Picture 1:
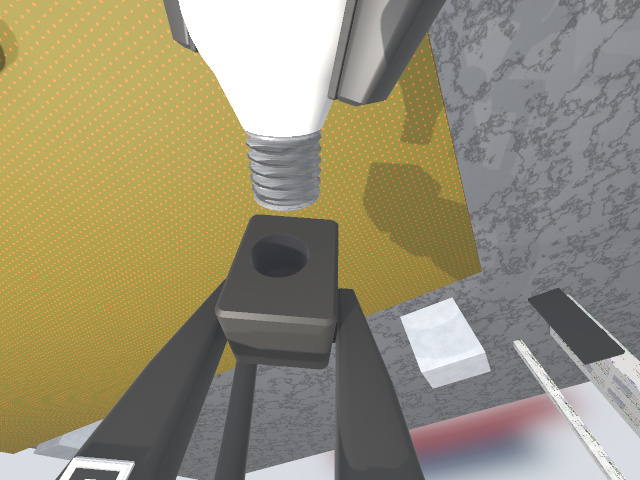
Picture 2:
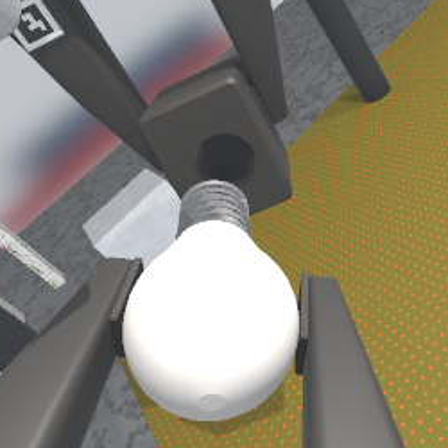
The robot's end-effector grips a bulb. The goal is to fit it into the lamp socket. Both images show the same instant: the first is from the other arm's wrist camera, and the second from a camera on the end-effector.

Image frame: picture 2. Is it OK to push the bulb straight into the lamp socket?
No. Swing the bulb's back end 5° left and 5° towards the camera, pivoting on its leading end. Move the bulb 1.2 mm right and 5.1 mm towards the camera. Then slide it straight in.

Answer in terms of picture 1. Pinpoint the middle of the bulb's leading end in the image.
[287, 195]

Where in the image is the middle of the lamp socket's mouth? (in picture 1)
[279, 254]

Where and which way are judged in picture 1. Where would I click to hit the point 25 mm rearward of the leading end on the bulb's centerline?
[283, 127]

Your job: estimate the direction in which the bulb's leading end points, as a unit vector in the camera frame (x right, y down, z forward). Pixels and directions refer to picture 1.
[-0.03, 0.80, 0.60]

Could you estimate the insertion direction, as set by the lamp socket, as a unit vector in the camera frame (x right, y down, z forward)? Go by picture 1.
[-0.05, 0.72, 0.69]

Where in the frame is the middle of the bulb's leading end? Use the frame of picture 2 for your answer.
[214, 207]

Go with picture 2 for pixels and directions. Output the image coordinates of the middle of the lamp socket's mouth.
[225, 163]

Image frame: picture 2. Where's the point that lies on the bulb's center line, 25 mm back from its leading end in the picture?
[214, 251]

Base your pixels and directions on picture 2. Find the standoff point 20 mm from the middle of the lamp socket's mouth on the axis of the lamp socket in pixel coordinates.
[222, 183]

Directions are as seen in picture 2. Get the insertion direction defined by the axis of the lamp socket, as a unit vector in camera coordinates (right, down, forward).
[-0.01, -0.42, 0.91]

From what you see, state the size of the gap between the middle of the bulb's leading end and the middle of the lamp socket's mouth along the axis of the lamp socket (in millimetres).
30.5

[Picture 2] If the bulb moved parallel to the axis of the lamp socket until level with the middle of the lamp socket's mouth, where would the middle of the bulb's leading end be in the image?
[220, 173]

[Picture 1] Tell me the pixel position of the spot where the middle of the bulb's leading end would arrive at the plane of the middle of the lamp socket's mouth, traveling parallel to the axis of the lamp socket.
[289, 249]

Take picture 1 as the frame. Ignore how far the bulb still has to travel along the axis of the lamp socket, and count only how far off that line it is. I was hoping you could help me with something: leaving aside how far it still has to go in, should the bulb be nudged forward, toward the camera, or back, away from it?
forward

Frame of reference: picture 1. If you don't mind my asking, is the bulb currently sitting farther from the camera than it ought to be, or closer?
farther
